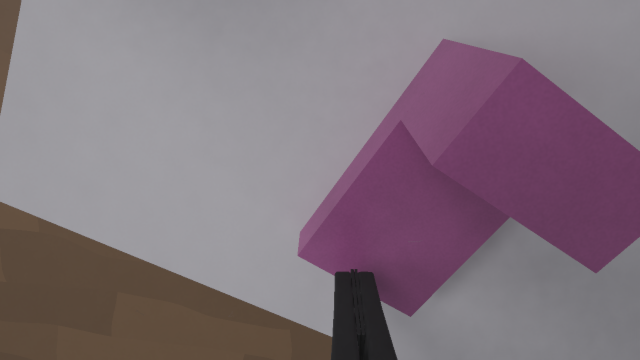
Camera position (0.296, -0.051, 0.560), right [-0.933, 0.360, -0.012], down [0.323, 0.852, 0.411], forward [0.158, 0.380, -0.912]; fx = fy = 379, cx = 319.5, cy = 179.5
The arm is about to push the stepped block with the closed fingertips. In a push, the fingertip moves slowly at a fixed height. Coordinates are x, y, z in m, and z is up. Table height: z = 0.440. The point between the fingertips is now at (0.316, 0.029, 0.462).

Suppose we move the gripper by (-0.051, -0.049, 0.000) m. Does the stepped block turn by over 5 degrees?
Yes
